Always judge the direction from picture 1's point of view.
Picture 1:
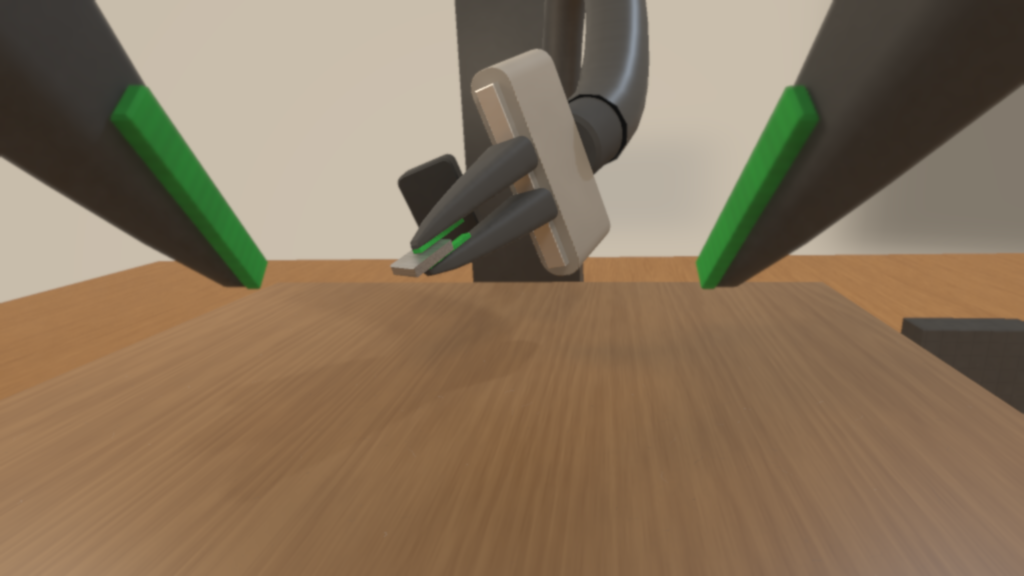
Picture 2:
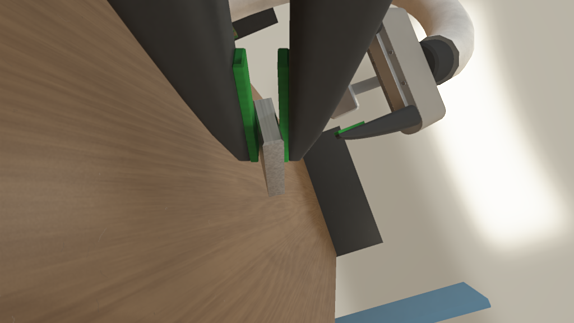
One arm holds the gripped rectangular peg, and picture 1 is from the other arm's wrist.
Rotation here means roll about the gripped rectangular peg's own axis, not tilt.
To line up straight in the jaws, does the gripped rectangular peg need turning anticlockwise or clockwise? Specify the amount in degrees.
Anticlockwise, 13.4°
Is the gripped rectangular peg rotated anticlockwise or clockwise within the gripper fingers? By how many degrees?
Clockwise, 13.4°
